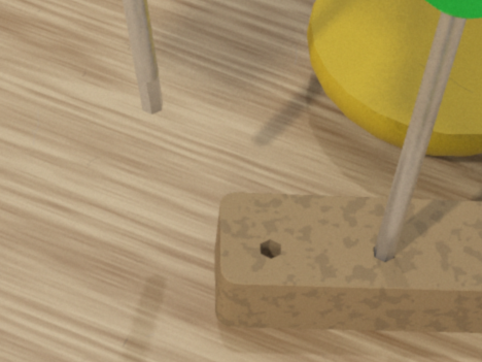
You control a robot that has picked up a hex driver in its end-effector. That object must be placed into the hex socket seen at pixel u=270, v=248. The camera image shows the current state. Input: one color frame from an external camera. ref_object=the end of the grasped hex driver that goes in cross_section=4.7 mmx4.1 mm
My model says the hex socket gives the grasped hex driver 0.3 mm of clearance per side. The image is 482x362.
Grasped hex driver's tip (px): (152, 107)
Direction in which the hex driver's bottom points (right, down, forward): [0.03, 0.62, 0.78]
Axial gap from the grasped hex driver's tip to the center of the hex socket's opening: 24.4 mm
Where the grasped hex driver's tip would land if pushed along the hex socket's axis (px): (149, 180)
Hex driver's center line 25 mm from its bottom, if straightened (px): (156, 20)

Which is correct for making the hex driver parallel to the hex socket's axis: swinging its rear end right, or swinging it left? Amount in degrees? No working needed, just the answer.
Right, 8 deg

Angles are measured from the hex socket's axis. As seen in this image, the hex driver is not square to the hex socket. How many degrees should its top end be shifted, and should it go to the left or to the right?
8 degrees, to the right

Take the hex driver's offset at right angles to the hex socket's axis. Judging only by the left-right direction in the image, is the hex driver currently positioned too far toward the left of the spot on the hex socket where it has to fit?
Yes

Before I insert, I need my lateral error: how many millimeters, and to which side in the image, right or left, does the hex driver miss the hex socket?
28.4 mm, left

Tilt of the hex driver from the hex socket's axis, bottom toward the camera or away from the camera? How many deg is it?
Away, 1 deg

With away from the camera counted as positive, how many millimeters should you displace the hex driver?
-15.7 mm

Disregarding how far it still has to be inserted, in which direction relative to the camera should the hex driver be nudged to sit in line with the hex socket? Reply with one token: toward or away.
toward
